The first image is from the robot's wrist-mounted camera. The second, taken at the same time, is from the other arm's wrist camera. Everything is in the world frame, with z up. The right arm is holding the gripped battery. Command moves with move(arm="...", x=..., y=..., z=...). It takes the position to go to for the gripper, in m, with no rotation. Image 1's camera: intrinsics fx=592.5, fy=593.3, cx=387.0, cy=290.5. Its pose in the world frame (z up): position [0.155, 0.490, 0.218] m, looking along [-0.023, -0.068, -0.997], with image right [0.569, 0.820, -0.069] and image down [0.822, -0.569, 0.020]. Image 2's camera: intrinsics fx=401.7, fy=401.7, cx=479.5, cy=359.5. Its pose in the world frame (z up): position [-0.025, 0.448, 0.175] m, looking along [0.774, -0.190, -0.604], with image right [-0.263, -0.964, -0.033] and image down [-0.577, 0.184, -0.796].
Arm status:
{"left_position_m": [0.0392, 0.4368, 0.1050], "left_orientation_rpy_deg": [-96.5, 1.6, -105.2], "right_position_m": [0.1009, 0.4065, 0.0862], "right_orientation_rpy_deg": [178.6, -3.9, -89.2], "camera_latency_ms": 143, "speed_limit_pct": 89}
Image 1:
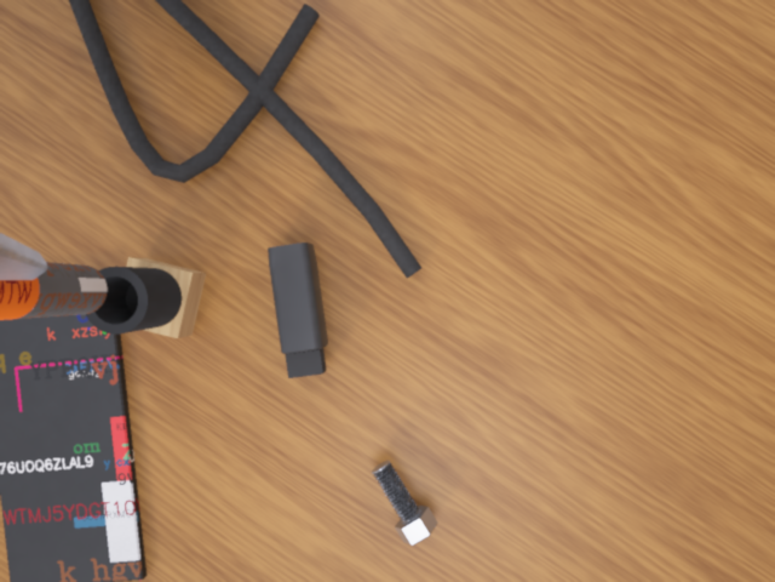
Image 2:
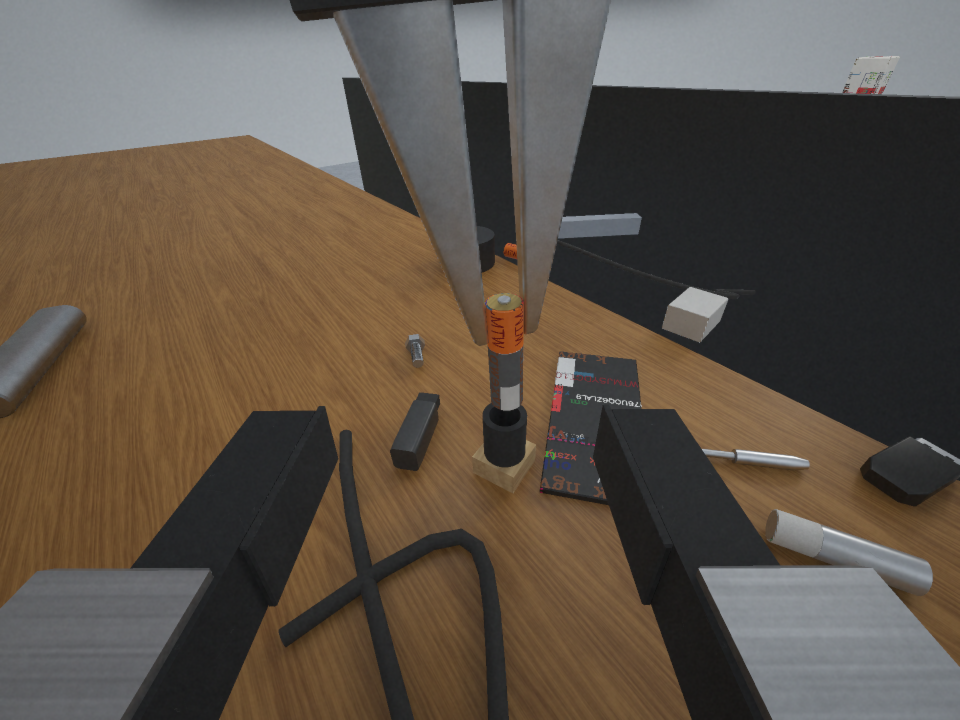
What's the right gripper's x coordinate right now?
0.1009

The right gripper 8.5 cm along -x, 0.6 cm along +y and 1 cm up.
move(arm="right", x=0.0159, y=0.4125, z=0.0962)

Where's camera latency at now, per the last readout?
143 ms
